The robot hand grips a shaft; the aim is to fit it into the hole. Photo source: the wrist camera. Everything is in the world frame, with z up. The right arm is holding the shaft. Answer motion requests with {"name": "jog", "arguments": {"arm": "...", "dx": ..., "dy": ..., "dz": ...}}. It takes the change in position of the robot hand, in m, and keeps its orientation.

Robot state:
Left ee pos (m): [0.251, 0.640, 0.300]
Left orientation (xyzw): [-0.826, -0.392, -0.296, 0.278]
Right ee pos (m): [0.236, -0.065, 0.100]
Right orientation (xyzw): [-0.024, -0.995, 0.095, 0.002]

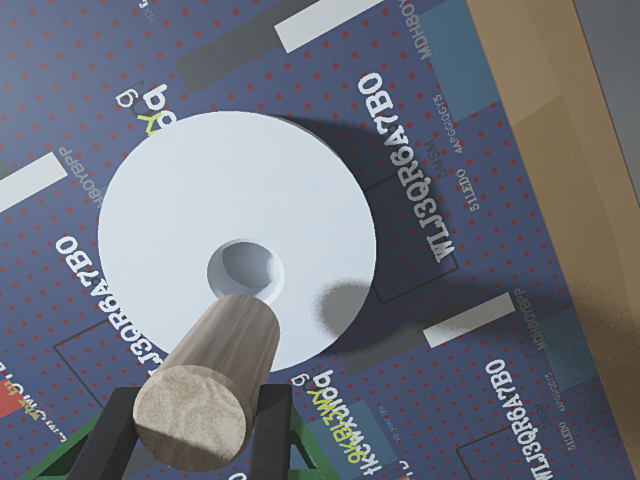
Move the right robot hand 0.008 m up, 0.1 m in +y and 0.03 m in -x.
{"name": "jog", "arguments": {"arm": "right", "dx": -0.030, "dy": 0.100, "dz": 0.008}}
